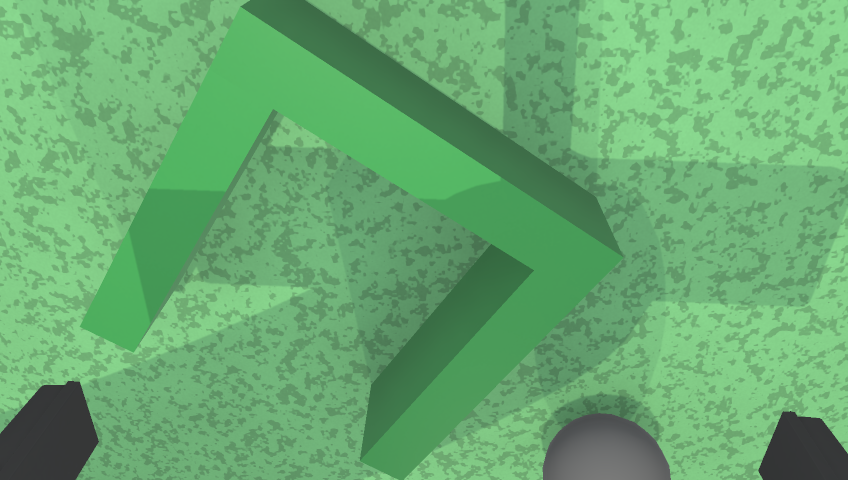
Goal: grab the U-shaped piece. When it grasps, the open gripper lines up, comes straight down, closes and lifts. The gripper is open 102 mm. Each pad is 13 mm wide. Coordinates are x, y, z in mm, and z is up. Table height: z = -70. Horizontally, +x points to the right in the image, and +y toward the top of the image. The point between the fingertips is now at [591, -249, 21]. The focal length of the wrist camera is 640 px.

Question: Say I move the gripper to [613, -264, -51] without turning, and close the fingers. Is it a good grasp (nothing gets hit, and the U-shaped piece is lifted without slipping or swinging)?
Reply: Yes.

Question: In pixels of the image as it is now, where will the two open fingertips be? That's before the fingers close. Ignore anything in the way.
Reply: [323, 254] and [718, 269]

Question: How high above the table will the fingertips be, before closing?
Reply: 19 mm

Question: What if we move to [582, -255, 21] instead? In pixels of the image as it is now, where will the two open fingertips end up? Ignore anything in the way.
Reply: [47, 434] and [703, 463]

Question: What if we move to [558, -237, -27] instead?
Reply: [33, 196] and [521, 215]
